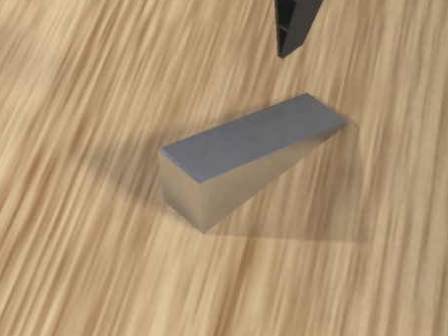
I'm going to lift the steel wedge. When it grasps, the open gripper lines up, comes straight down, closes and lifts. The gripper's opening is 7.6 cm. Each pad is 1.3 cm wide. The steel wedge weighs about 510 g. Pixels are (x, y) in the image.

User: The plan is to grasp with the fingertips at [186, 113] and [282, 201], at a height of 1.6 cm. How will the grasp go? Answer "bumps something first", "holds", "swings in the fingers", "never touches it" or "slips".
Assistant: holds
